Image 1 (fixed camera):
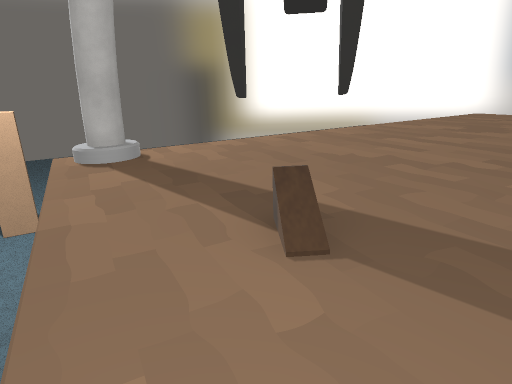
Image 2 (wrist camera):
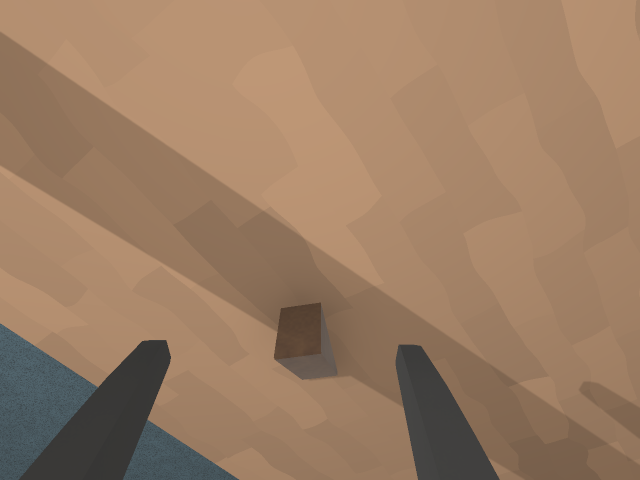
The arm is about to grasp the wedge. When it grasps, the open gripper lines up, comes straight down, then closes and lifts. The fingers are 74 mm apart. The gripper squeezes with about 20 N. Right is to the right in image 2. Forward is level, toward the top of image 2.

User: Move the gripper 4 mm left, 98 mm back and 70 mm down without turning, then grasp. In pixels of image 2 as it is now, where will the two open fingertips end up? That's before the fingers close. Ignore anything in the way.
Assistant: (236, 373) and (352, 375)

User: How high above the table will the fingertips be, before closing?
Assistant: 13 mm

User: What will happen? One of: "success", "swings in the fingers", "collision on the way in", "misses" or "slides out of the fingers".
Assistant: slides out of the fingers
